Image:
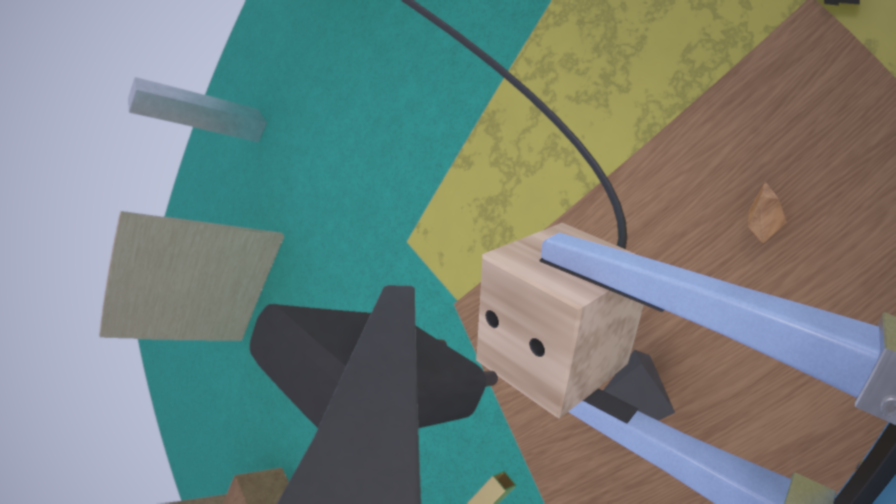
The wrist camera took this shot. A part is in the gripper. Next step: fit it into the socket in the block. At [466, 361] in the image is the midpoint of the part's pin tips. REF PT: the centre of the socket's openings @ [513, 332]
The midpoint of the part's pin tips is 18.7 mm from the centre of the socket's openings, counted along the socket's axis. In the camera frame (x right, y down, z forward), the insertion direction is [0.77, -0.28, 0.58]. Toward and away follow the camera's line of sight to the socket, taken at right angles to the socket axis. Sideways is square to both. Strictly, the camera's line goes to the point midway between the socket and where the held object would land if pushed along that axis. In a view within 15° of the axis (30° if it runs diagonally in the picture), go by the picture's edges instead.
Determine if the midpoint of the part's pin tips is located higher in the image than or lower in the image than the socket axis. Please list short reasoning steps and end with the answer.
Leading end at [466, 361], socket at [513, 332]
Gap along the axis ≈ 18.7 mm
Pushed straight in, it lands at [511, 336]
Its miss has a component of 2.4 px toward the bottom of the picture
Scale that way ≈ 3.25 px/mm
Offset = 2.4 / 3.25 = 0.7 mm
Answer: lower
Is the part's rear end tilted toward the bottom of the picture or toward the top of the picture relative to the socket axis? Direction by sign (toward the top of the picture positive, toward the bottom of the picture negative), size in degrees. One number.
14
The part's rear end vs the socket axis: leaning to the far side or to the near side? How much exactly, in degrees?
near side, 27°
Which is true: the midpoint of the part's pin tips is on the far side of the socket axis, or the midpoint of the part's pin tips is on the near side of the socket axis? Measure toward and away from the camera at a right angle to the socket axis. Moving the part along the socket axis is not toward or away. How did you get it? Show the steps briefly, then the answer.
Leading end at [466, 361], socket at [513, 332]
Gap along the axis ≈ 18.7 mm
Pushed straight in, it lands at [511, 336]
Its miss has a component of 3.5 px to the far side
Scale that way ≈ 2.02 px/mm
Offset = 3.5 / 2.02 = 1.7 mm
Answer: far side
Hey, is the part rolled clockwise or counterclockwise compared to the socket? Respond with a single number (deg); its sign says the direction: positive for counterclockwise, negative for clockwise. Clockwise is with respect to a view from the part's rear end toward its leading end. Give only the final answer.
0
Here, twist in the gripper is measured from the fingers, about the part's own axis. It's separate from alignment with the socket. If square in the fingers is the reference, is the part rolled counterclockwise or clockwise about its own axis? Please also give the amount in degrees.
clockwise, 2°
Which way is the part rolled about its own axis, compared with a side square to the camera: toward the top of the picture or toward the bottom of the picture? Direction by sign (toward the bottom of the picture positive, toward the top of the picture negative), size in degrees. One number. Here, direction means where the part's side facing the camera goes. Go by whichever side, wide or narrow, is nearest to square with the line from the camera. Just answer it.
32
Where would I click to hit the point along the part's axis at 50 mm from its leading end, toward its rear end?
[332, 368]
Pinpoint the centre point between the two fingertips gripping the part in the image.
[402, 344]
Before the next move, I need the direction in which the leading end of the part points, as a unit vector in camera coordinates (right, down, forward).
[0.58, 0.15, 0.80]
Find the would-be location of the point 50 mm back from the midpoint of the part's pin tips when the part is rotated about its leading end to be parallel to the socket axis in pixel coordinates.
[309, 441]
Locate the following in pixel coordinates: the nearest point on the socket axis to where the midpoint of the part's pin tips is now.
[468, 358]
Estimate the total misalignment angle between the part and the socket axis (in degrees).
30°
